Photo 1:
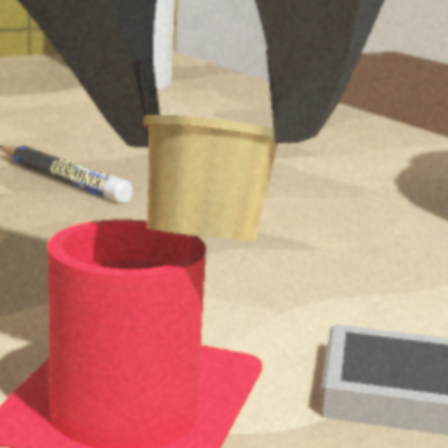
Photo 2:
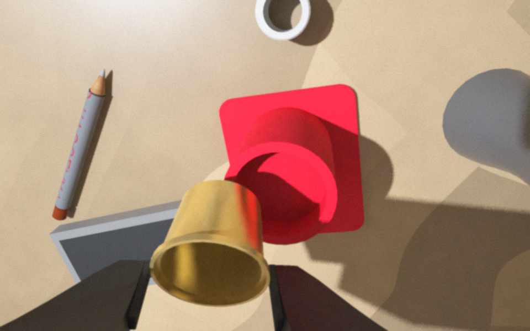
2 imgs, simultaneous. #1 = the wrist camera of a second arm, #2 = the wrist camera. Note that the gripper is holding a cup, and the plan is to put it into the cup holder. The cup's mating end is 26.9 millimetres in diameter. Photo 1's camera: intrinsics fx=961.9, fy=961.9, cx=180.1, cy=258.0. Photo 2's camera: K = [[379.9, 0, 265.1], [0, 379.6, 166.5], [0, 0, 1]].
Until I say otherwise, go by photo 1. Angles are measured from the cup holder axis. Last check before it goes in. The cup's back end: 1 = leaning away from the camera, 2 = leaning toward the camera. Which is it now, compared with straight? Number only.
1
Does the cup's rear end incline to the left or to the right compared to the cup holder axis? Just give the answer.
right
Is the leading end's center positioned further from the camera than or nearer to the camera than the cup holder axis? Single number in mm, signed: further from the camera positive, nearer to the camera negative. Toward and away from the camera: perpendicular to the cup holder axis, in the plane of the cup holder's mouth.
-6.5
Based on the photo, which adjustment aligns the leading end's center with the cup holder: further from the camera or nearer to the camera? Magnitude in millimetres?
6.5 mm further
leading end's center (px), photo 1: (201, 234)
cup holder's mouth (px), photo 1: (127, 245)
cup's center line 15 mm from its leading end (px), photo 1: (208, 173)
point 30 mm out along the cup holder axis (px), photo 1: (130, 129)
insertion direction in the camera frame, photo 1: [-0.04, 0.93, 0.37]
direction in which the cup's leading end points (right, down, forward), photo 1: [-0.12, 0.99, 0.05]
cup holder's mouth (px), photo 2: (278, 196)
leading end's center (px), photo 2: (221, 208)
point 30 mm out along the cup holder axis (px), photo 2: (269, 245)
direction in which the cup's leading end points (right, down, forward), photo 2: [0.04, -0.66, 0.75]
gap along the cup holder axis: 6.0 mm
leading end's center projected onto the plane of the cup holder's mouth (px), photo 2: (225, 200)
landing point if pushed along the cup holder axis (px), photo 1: (199, 257)
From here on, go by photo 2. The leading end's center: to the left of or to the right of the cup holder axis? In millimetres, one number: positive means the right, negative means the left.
-17.6
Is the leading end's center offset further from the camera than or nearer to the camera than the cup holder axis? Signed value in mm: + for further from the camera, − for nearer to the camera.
8.1
